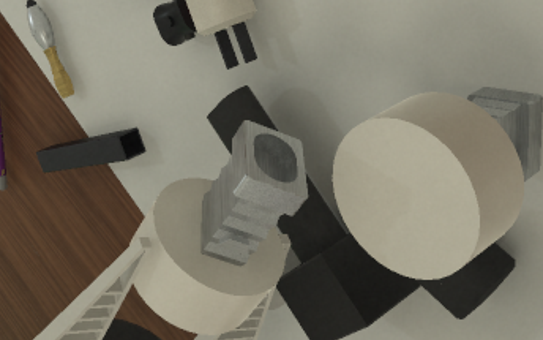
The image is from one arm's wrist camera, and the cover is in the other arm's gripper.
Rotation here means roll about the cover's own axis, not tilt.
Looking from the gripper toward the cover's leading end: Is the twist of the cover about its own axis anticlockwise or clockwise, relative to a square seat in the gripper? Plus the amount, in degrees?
anticlockwise, 21°
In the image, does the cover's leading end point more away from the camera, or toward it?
toward
